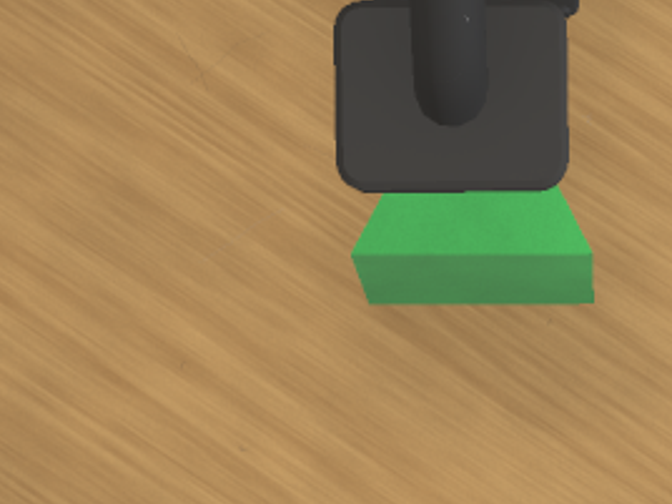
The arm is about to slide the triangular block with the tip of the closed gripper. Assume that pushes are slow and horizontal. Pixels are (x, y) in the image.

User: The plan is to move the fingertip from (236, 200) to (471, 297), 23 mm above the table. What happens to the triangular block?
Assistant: It slides, and turns counterclockwise by about 65° (seen from above).
